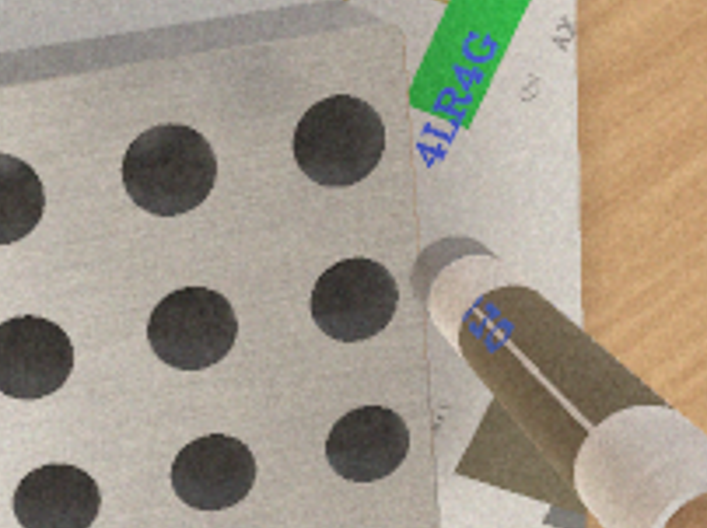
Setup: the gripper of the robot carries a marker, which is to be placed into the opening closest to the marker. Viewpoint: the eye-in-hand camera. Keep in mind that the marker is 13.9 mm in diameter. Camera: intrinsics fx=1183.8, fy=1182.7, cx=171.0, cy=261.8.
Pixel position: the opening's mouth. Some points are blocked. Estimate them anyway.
[339, 141]
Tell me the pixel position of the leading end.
[451, 275]
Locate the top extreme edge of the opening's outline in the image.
[341, 94]
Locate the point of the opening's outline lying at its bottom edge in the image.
[337, 187]
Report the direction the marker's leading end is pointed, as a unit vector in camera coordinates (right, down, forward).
[-0.08, -0.30, 0.95]
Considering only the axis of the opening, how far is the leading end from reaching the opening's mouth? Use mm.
77 mm
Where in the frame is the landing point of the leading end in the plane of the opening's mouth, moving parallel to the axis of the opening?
[332, 156]
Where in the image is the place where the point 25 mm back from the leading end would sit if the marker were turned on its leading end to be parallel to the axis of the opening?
[512, 336]
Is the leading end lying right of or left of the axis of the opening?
left
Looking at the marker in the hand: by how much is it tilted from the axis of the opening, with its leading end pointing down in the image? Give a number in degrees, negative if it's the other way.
2
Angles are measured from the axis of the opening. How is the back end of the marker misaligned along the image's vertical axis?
Tilted up
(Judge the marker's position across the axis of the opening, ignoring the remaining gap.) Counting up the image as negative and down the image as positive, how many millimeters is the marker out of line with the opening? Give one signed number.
+3 mm
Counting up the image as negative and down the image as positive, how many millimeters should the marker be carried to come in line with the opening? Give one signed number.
-3 mm
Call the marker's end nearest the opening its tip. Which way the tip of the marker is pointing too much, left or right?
It points too much to the right.
